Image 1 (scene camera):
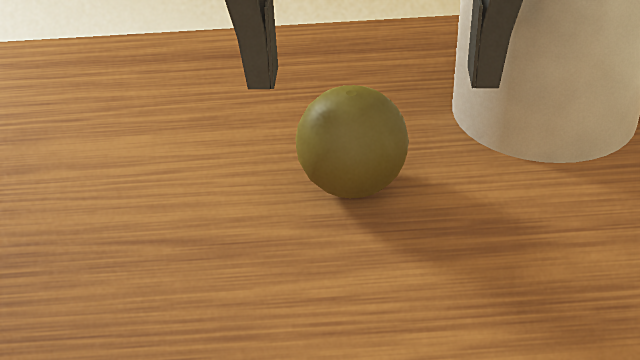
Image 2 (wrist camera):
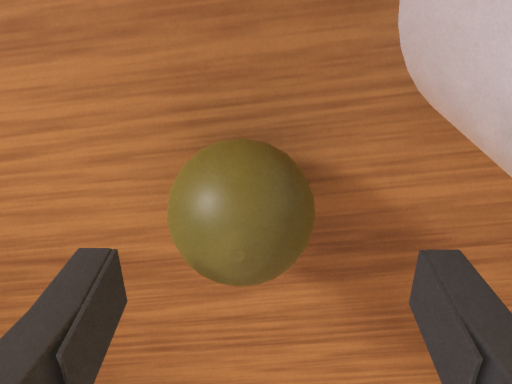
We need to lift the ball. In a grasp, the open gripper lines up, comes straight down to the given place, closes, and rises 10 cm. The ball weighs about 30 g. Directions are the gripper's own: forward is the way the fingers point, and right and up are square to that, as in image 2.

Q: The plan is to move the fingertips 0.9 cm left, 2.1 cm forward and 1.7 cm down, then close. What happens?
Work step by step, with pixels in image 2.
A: Open fingertips: (122, 276) and (357, 278)
Their height above the table: 3.3 cm
Way in: clear.
The fingers overlap it by 1.1 cm from their tips.
They meet a corner or a slope.
That's too steep for friction to hold.
Answer: It slips out of the fingers as they lift.

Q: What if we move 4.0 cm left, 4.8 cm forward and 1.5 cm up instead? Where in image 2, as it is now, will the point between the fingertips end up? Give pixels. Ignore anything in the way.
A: (148, 150)

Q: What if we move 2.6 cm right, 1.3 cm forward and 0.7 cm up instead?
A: (364, 224)

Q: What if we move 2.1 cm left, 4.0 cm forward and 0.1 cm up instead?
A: (203, 196)

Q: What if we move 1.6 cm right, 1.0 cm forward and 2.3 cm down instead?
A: (319, 317)

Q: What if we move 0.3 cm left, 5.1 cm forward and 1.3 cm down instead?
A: (258, 217)

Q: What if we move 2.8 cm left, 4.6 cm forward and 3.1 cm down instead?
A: (193, 262)

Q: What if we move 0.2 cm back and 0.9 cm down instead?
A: (266, 309)

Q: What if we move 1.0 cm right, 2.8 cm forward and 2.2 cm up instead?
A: (300, 154)
